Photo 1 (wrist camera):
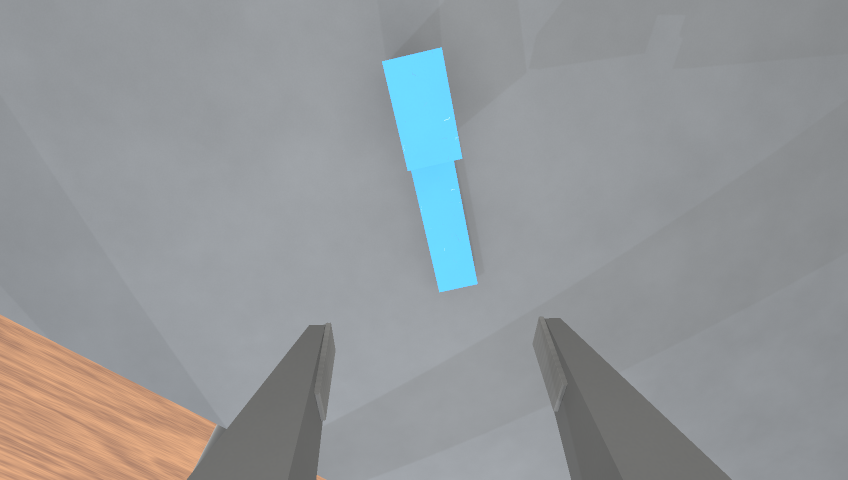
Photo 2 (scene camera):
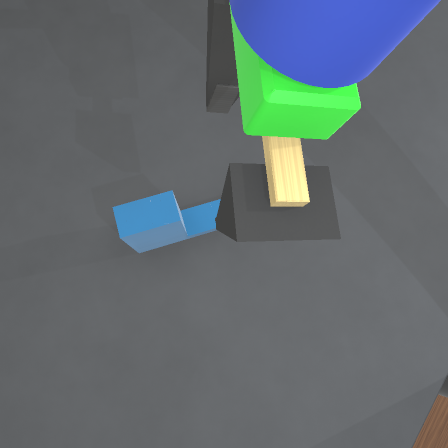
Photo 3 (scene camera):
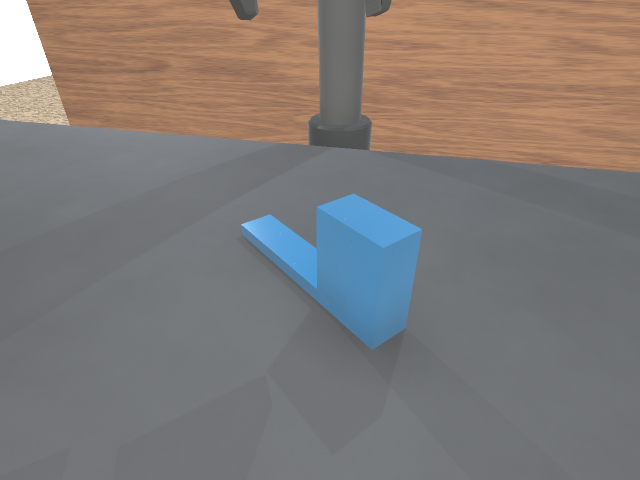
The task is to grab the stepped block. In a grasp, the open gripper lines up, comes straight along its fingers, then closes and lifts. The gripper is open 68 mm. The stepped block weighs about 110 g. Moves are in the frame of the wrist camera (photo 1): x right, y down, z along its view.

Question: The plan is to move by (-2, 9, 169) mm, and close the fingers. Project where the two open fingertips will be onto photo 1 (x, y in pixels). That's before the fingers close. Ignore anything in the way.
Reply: (378, 297) and (473, 295)

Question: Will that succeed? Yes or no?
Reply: No

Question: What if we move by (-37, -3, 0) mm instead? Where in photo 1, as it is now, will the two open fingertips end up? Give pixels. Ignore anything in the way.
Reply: (221, 326) and (425, 320)

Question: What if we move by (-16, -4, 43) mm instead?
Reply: (317, 305) and (473, 300)

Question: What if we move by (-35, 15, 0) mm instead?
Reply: (227, 381) and (431, 374)

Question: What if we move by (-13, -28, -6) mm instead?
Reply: (289, 252) and (501, 247)
